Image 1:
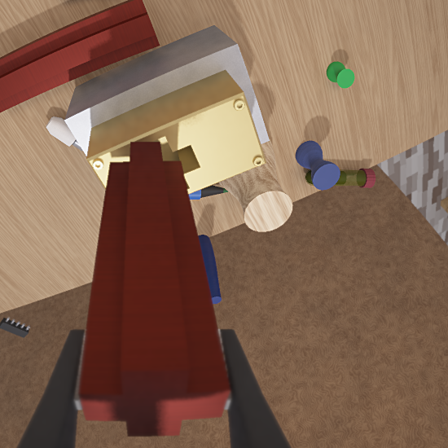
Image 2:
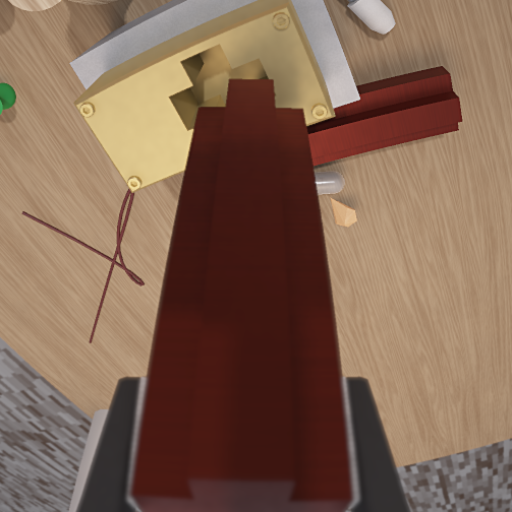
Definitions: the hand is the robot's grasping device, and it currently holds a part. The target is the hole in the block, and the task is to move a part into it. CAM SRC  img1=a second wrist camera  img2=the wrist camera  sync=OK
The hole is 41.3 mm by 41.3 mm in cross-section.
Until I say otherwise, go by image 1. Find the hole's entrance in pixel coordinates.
(164, 169)
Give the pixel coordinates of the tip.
(145, 174)
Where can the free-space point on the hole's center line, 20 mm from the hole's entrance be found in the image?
(168, 187)
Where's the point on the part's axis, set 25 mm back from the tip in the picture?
(146, 196)
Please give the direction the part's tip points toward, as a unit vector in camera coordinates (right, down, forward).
[-0.02, -0.49, 0.87]
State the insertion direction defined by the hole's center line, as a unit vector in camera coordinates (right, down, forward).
[-0.06, -0.57, 0.82]
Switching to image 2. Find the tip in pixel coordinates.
(250, 125)
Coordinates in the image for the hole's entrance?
(221, 95)
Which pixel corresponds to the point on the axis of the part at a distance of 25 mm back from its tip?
(249, 159)
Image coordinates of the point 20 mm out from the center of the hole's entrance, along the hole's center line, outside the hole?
(216, 113)
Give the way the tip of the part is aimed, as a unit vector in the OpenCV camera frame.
[0.02, -0.74, 0.67]
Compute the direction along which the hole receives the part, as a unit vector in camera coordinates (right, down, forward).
[0.06, -0.67, 0.74]
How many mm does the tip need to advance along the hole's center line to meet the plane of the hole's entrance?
16 mm
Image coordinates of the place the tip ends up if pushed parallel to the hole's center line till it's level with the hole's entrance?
(252, 110)
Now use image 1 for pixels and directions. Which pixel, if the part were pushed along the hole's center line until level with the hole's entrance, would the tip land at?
(144, 160)
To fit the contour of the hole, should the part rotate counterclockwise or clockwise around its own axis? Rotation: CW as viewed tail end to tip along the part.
counterclockwise
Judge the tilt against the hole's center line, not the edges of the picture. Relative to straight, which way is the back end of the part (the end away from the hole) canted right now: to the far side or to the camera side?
Camera side
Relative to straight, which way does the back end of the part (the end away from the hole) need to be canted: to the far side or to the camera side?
Far side
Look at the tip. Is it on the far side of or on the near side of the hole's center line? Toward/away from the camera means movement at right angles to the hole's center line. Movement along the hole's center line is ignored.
near side
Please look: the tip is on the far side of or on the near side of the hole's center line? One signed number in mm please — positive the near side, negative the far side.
8
